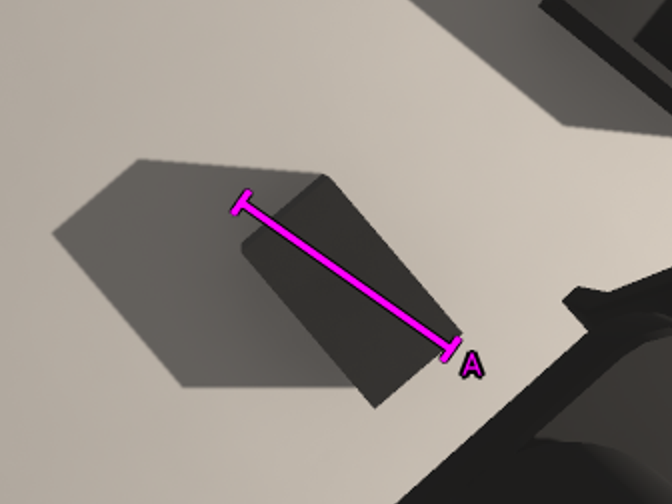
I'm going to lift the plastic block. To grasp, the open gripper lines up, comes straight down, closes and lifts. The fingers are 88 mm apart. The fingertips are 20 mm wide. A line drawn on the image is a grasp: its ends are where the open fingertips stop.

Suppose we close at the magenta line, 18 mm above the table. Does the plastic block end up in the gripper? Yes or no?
Yes
